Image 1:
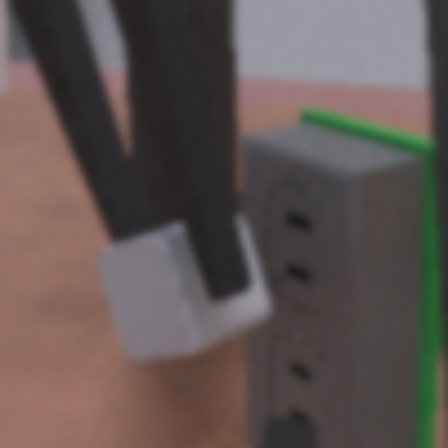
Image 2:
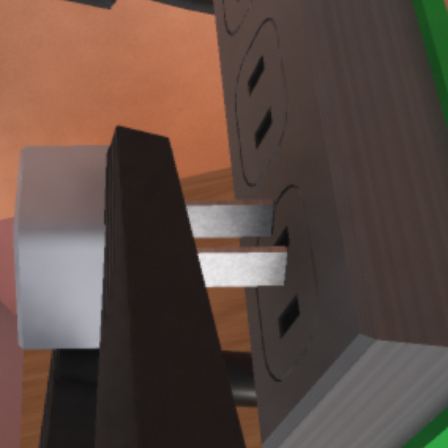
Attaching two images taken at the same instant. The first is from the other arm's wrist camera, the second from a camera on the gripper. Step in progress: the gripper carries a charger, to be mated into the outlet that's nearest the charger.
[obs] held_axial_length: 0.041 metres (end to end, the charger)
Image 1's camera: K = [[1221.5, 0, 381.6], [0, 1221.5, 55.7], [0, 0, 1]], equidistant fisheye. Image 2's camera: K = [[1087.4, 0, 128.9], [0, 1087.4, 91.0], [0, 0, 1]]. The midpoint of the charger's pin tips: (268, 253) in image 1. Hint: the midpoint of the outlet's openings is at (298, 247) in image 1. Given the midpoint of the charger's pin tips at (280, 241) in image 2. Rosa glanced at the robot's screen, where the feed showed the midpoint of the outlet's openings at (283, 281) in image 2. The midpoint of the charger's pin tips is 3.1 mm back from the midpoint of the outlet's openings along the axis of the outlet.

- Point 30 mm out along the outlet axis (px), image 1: (190, 276)
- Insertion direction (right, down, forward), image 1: [0.74, -0.11, 0.67]
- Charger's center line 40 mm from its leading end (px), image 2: (26, 245)
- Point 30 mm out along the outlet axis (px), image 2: (103, 261)
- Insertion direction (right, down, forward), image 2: [0.97, 0.14, 0.21]
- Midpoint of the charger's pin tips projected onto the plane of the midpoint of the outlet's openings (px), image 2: (298, 243)
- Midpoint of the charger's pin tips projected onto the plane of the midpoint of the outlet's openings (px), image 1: (279, 250)
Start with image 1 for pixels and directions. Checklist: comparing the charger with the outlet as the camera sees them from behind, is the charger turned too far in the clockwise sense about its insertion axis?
No
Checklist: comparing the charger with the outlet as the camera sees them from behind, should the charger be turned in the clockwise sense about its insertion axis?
Yes
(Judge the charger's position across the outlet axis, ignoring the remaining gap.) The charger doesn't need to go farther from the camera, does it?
No, it doesn't.
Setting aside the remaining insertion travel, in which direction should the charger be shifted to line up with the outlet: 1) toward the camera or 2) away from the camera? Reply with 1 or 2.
1
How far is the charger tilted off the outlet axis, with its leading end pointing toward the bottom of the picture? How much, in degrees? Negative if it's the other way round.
-4.9
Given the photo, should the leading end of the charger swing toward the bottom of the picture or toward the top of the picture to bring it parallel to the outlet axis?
Down
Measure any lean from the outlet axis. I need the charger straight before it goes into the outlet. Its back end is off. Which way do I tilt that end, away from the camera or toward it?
Away from the camera.
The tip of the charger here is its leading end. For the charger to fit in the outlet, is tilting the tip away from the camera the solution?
No
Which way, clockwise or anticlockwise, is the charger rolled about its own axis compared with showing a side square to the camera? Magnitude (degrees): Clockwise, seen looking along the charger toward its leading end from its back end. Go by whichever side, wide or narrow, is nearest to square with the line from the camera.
Hard to tell from this view: probably between 19.0 degrees clockwise and 10.0 degrees anticlockwise. I'd look again from closer, or from another side.
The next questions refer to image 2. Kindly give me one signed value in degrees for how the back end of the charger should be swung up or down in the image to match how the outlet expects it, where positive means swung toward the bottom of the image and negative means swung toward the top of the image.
-7.3°
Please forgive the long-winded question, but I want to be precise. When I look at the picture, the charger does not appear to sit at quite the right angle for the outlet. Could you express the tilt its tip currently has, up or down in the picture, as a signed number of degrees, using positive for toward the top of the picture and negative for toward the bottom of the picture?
+7.3°
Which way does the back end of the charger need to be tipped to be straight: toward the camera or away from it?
The back end needs to be tipped toward the camera.
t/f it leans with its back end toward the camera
false
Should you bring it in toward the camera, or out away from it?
Out away from it
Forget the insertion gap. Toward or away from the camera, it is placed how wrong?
Too much toward the camera
